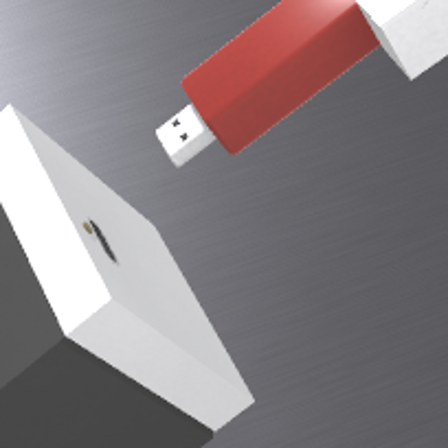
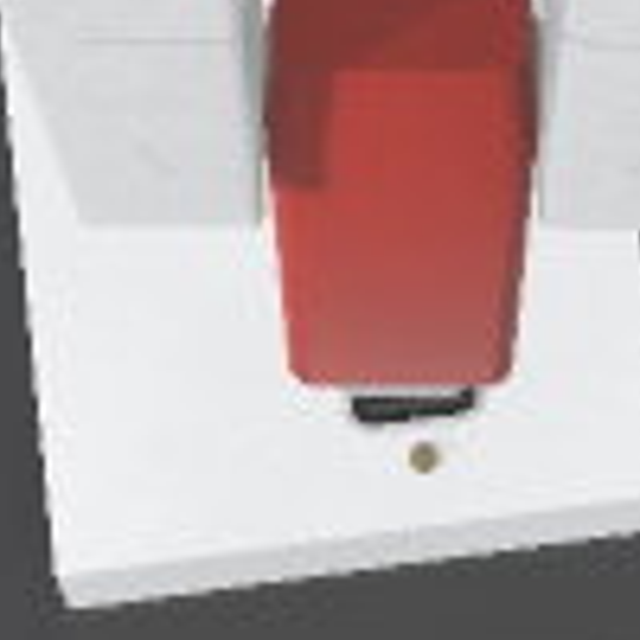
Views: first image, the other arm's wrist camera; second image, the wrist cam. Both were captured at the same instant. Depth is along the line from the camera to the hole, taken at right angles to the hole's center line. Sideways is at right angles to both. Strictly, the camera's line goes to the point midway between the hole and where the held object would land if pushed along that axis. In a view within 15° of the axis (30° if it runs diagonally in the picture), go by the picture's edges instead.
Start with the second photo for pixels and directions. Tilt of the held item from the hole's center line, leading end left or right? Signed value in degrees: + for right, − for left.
1
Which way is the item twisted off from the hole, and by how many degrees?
Clockwise, 9°
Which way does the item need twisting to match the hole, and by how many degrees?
Counterclockwise, 9°
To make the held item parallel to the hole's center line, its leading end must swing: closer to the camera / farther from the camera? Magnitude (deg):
Farther, 3 deg
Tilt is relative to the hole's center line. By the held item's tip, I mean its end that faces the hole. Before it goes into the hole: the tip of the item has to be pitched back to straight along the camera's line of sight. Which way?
Away from the lens
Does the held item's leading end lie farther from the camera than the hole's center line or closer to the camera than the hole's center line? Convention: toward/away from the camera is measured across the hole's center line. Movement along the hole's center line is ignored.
Closer
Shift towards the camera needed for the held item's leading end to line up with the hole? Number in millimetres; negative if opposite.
-4.6
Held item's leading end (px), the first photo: (165, 150)
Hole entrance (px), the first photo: (103, 241)
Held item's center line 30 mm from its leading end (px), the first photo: (340, 15)
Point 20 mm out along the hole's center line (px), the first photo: (208, 154)
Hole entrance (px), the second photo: (414, 399)
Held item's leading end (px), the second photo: (400, 379)
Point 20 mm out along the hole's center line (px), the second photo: (421, 284)
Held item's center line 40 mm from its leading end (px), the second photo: (402, 21)
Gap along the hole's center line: 15.9 mm
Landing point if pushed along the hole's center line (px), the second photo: (397, 462)
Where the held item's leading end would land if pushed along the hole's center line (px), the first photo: (82, 220)
